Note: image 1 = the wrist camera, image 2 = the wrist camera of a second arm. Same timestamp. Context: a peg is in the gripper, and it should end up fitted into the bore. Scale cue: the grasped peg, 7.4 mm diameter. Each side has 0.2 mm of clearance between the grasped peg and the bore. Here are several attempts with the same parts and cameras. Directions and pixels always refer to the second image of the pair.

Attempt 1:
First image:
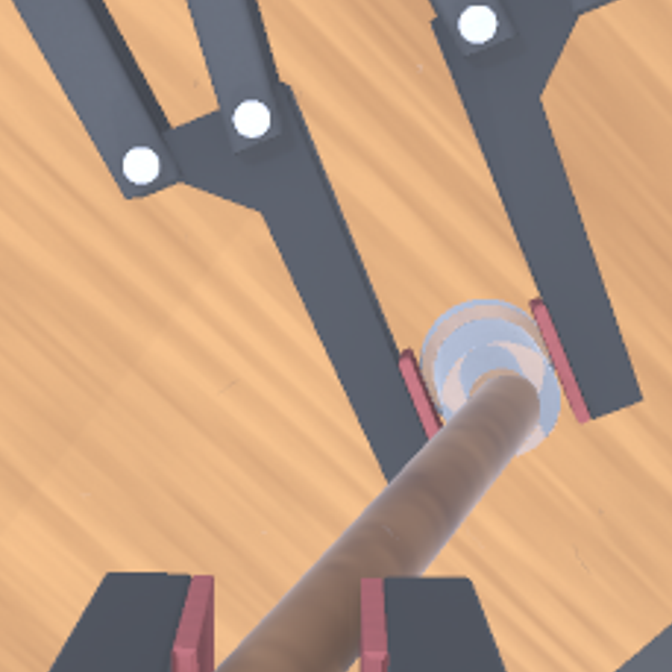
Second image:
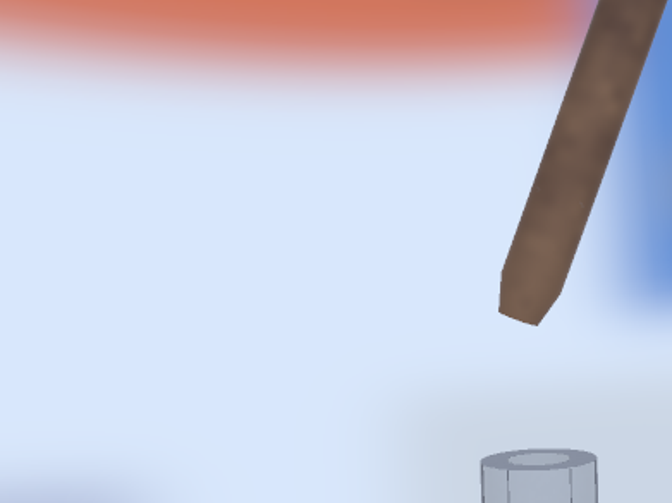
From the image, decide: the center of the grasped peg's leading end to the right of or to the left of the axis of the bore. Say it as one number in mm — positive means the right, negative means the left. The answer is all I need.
-1.9
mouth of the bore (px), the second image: (538, 458)
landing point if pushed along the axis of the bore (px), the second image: (523, 465)

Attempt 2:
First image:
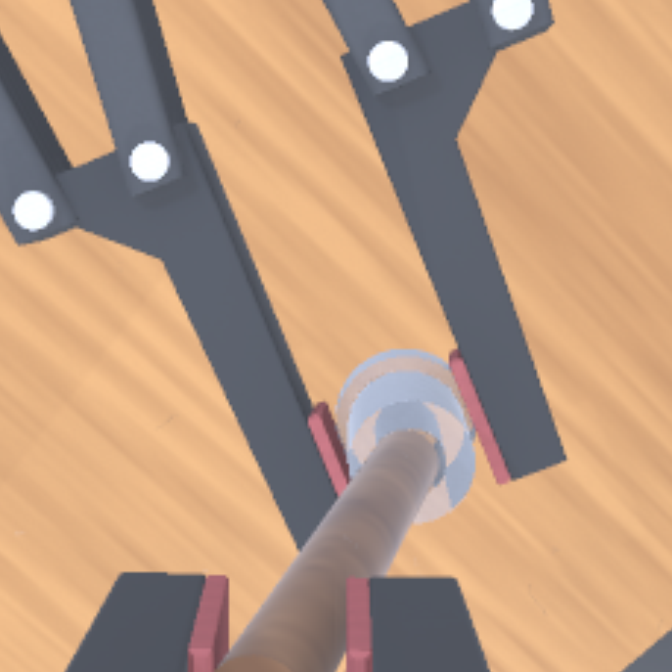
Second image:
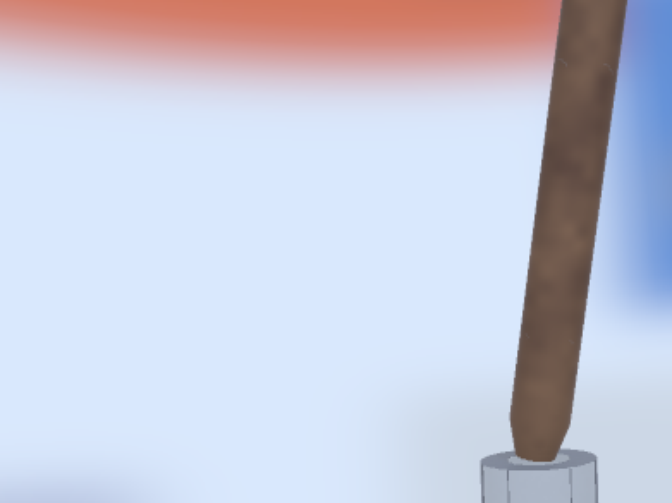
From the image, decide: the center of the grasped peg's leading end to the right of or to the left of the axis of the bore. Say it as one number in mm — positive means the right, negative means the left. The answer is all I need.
-0.4
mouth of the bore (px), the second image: (538, 458)
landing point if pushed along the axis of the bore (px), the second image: (535, 460)

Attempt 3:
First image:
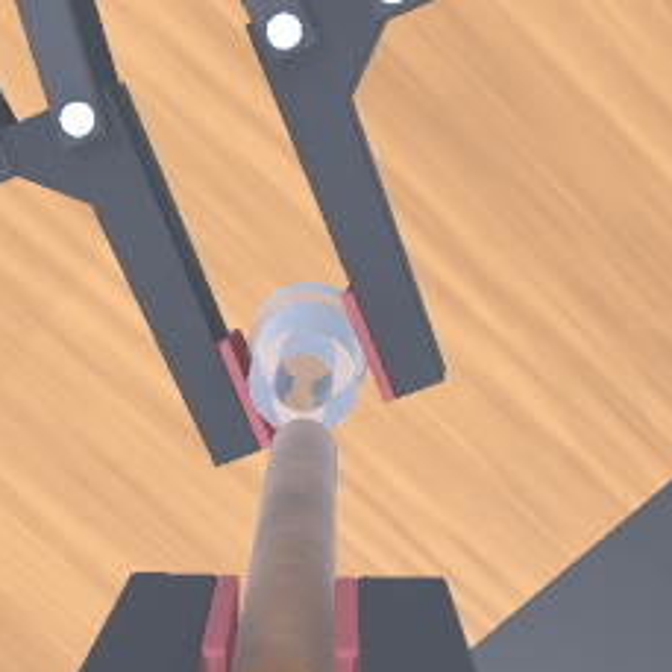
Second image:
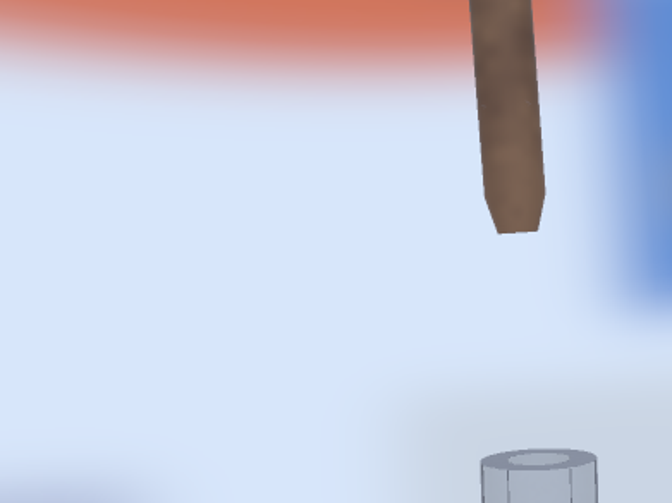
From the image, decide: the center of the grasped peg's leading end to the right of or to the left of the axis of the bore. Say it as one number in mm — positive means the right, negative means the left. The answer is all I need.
-1.6
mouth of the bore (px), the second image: (538, 458)
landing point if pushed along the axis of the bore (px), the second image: (525, 459)

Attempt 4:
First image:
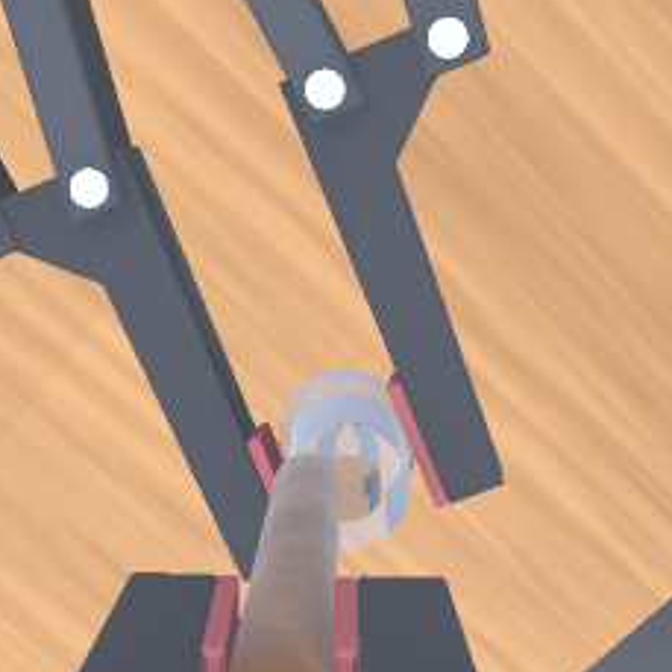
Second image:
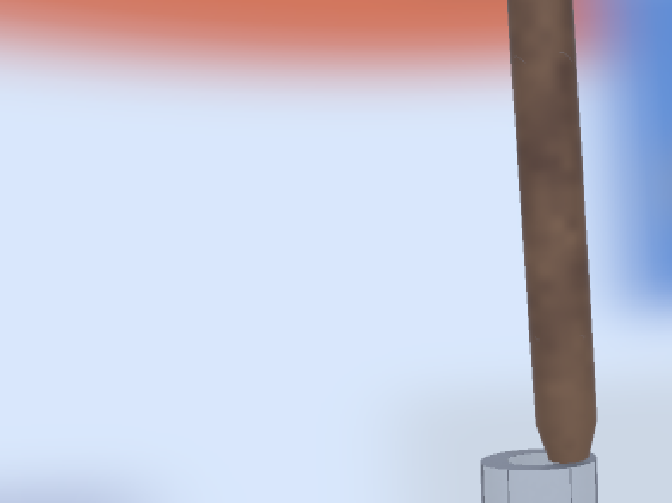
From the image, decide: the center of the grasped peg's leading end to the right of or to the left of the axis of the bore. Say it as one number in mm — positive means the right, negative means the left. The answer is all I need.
3.6
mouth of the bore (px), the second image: (538, 458)
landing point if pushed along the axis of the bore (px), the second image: (568, 462)

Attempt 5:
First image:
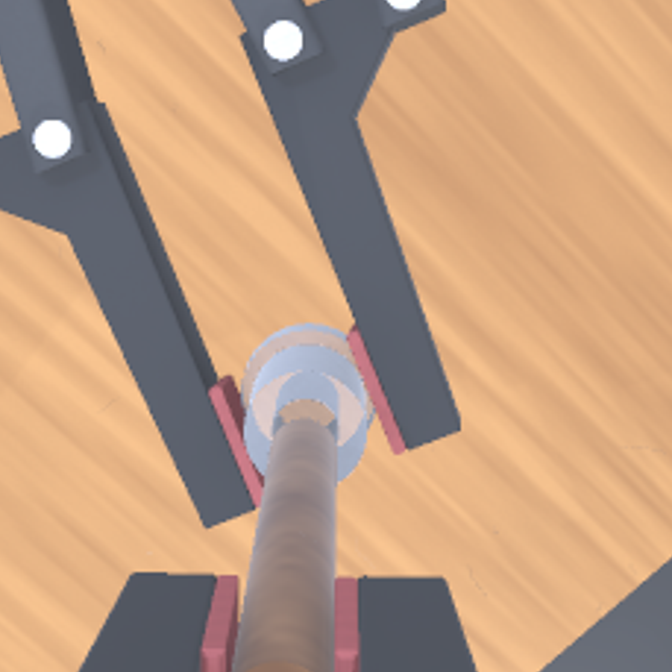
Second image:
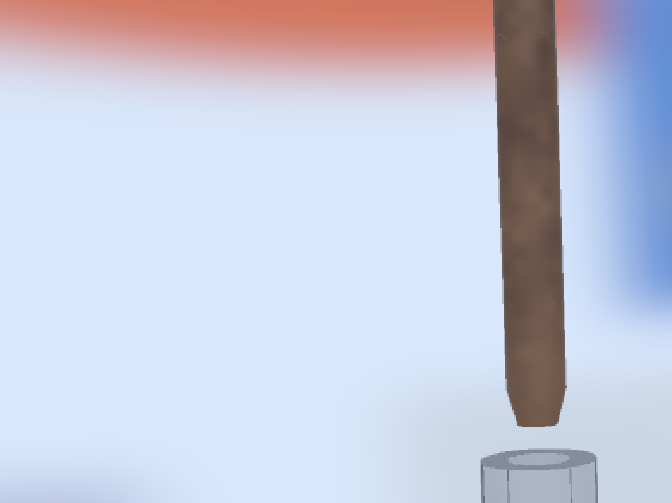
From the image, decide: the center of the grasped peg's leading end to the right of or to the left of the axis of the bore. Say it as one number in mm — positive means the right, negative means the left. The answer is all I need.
0.0
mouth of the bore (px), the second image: (538, 458)
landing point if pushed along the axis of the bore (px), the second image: (538, 458)

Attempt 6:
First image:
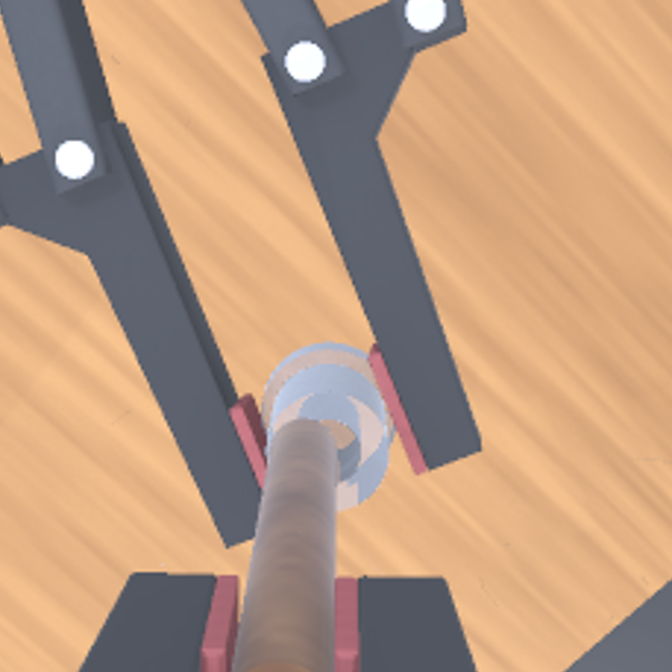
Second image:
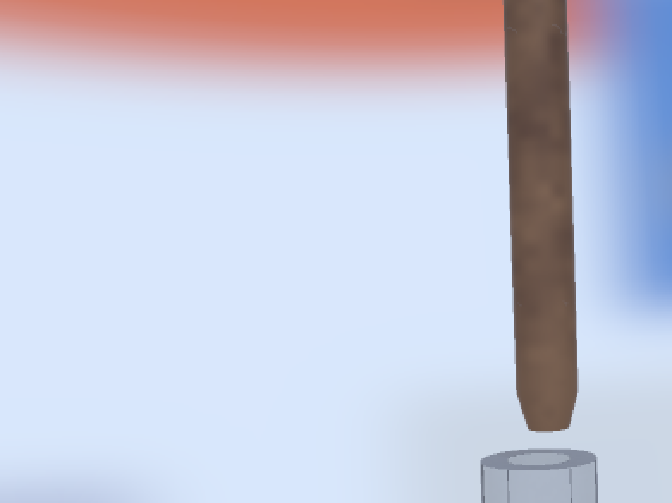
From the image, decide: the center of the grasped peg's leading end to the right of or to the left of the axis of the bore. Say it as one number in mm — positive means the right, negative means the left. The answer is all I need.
1.3
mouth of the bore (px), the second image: (538, 458)
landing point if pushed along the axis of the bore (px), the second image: (549, 463)
